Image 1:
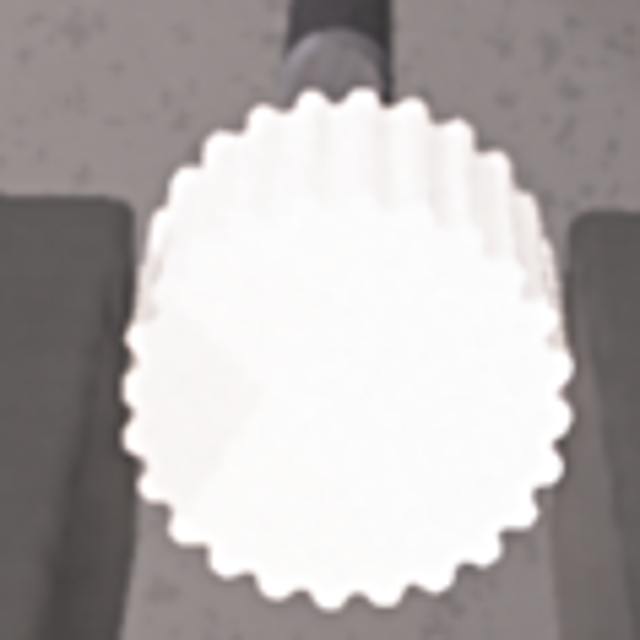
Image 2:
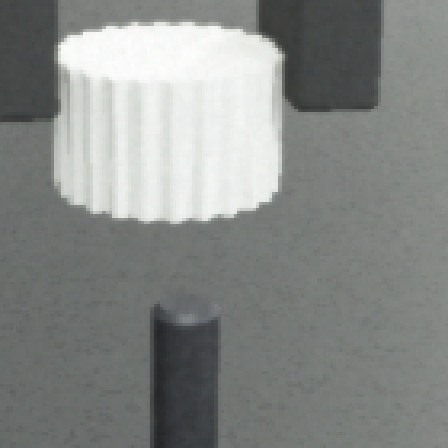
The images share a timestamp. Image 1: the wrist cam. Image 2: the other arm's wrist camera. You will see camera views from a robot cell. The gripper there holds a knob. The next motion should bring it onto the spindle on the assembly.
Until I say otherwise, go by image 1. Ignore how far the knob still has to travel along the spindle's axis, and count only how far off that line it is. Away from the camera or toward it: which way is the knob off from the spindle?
away
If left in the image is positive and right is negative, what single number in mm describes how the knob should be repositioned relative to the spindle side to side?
+1 mm
